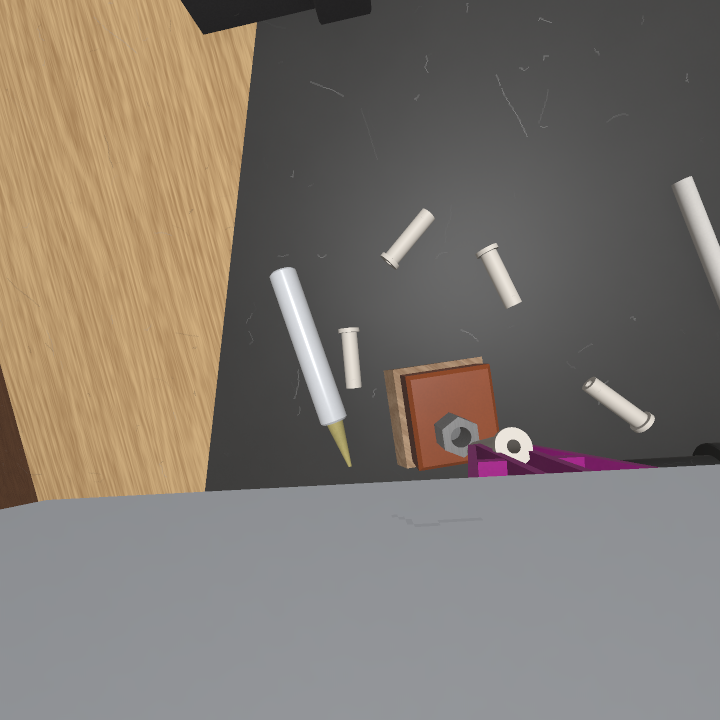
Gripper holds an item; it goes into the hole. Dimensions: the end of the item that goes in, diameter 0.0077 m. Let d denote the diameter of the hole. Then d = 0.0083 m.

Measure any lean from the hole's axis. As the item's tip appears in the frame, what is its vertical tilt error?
Tip tilted down
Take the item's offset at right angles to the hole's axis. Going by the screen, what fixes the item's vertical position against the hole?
Bring it higher
